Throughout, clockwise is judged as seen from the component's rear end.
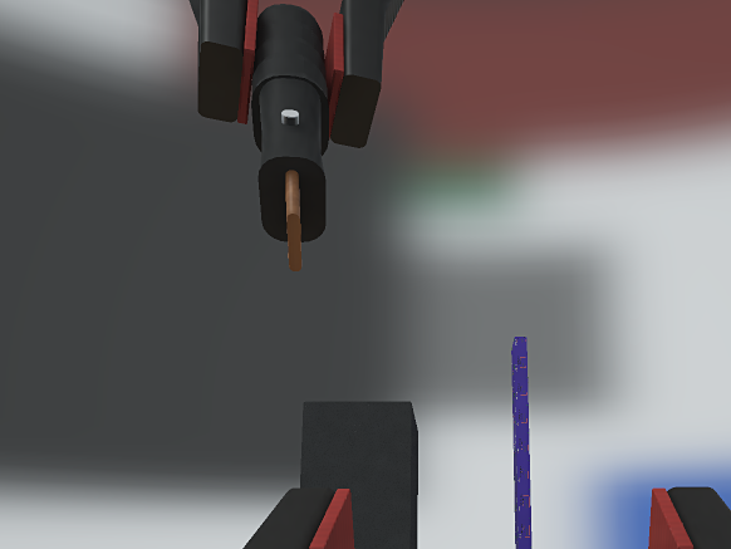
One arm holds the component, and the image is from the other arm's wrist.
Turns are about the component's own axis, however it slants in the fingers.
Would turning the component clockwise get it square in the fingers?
No
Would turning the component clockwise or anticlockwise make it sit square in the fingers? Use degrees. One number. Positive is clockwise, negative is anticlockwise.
-9.3
